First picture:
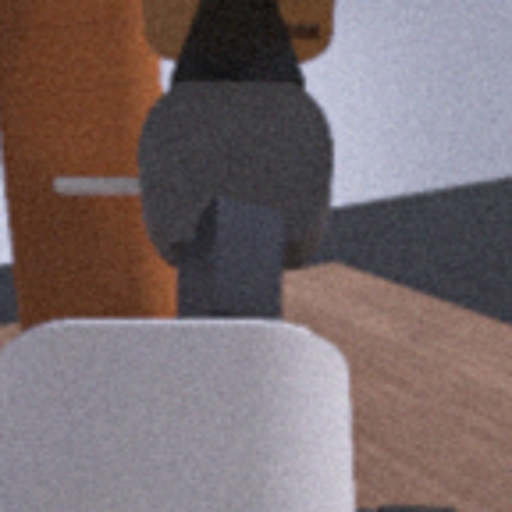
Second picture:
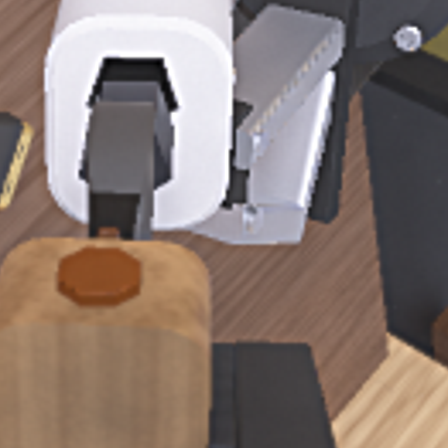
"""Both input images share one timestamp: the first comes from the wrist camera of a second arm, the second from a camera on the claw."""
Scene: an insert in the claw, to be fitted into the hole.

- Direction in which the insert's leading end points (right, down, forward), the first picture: [0.00, 0.82, -0.57]
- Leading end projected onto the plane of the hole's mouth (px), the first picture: (233, 390)
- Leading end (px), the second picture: (131, 113)
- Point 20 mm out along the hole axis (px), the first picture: (235, 222)
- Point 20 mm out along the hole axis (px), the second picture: (124, 171)
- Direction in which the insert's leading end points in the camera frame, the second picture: [0.04, -0.48, 0.88]
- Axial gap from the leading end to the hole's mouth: 5 mm
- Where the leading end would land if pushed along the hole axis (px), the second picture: (133, 93)
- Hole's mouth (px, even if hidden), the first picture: (233, 390)
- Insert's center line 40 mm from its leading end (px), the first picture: (237, 43)
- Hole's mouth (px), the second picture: (133, 93)
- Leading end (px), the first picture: (234, 341)
